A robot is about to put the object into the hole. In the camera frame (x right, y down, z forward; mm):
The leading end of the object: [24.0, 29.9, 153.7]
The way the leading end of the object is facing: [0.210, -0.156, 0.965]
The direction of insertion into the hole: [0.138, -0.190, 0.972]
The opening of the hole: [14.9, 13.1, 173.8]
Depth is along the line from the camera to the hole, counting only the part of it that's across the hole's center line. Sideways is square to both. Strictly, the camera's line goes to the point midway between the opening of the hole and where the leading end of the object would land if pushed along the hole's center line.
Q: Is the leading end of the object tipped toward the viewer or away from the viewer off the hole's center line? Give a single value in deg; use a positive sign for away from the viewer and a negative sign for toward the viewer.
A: 2
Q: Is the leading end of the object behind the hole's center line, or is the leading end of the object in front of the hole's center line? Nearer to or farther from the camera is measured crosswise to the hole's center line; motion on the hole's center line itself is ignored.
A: behind
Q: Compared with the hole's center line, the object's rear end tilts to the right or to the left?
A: left
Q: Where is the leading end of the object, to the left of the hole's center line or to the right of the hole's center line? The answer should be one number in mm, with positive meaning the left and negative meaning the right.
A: -13
